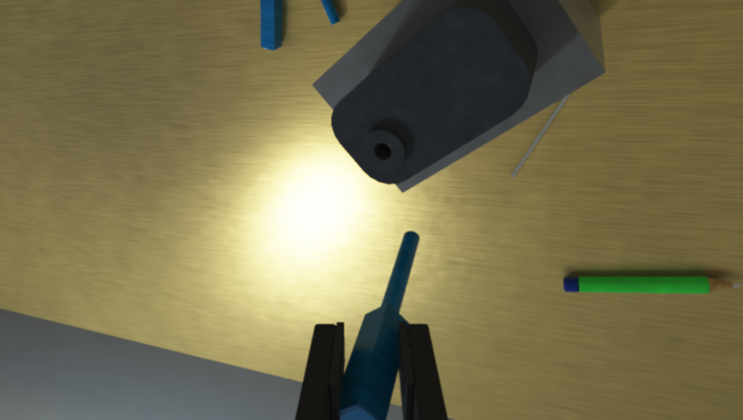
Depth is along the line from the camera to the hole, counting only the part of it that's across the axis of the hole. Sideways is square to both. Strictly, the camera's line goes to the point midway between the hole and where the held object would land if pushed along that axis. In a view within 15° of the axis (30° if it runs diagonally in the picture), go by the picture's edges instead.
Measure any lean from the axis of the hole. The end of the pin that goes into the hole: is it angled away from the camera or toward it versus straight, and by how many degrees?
Away from the camera, 3°
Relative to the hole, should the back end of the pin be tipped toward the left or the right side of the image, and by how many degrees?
Toward the left side, 6 degrees
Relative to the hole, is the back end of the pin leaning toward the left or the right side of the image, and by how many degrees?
Toward the right side, 6 degrees
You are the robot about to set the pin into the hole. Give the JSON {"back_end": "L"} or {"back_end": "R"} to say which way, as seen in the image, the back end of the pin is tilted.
{"back_end": "R"}
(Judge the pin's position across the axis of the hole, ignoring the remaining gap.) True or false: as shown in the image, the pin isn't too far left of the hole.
True
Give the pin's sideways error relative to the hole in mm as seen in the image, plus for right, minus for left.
+24.8 mm
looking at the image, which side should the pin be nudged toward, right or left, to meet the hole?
left
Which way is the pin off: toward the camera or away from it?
Away from the camera, 12.1 mm.
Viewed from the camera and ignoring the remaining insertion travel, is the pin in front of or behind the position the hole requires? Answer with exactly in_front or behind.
behind
